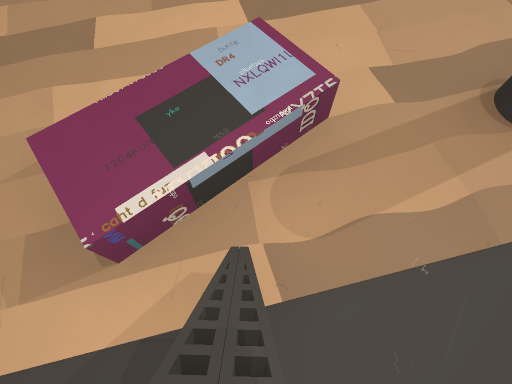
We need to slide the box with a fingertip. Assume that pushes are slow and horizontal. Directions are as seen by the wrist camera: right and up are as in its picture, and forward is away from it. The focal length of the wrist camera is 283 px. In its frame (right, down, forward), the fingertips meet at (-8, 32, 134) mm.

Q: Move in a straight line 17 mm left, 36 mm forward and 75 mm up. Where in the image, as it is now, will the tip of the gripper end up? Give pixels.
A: (215, 120)

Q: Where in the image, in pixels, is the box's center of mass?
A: (196, 126)

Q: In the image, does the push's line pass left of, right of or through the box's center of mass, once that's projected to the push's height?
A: Right of it

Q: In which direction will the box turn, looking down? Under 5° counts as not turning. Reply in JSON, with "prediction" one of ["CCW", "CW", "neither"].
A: {"prediction": "CCW"}

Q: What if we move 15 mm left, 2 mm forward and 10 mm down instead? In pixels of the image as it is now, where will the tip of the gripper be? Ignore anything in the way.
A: (208, 278)
